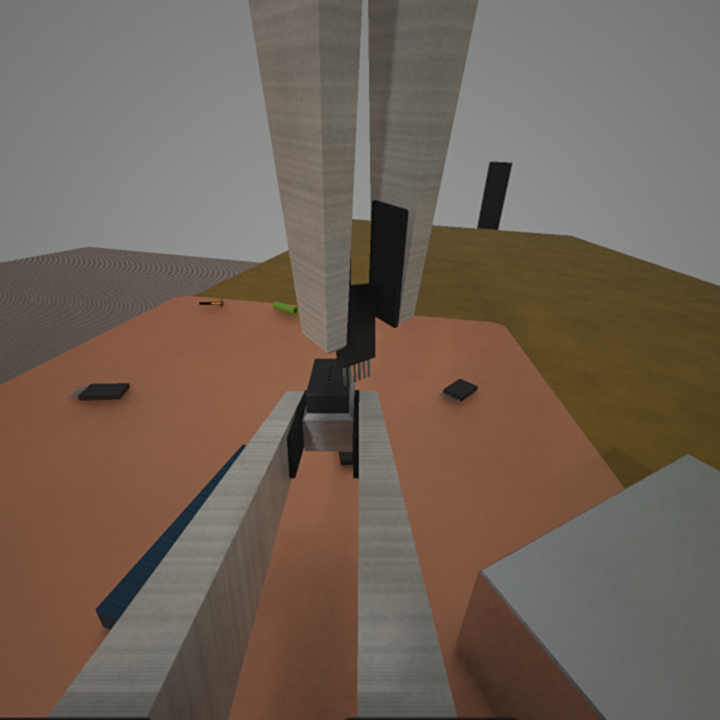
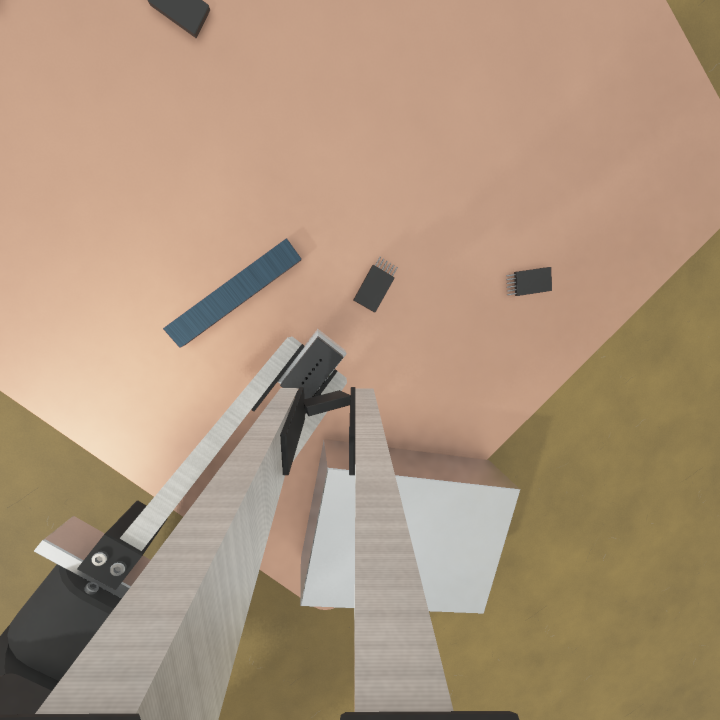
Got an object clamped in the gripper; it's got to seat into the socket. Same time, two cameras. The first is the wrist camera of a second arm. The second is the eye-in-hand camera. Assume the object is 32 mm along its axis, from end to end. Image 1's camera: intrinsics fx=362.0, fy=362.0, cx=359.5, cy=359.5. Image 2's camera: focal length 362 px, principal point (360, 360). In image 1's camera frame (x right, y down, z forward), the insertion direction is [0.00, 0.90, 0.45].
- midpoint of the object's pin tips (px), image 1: (357, 380)
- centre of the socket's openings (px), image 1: (330, 374)
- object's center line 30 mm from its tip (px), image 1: (355, 291)
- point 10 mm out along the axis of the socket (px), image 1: (329, 349)
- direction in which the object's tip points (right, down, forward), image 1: [0.02, 0.97, 0.25]
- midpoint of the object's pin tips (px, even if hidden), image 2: (320, 397)
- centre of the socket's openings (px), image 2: (311, 371)
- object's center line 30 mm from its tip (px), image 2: (328, 405)
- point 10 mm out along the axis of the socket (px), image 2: (311, 376)
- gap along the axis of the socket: 1 mm
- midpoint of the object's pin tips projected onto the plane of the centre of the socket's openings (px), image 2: (320, 396)
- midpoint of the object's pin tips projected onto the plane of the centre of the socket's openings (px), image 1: (357, 383)

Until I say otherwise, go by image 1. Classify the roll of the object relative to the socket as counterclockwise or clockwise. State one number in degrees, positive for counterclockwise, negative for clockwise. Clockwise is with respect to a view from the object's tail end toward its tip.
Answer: -39

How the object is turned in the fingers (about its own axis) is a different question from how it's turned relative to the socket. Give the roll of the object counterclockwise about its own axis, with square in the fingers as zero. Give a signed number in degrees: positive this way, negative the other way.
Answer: 14

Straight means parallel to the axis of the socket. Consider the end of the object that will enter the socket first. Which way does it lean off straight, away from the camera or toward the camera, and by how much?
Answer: Toward the camera, 12°

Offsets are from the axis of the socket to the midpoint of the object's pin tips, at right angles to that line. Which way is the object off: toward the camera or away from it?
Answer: Toward the camera, 7 mm.

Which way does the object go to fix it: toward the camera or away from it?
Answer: Away from the camera, 7 mm.

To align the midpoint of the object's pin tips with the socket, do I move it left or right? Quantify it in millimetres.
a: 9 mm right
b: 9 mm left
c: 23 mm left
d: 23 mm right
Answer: b

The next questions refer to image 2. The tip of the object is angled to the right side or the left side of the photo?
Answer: It is angled to the left side.

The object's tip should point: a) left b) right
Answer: b

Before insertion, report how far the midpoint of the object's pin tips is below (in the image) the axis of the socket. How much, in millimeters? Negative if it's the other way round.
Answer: 11
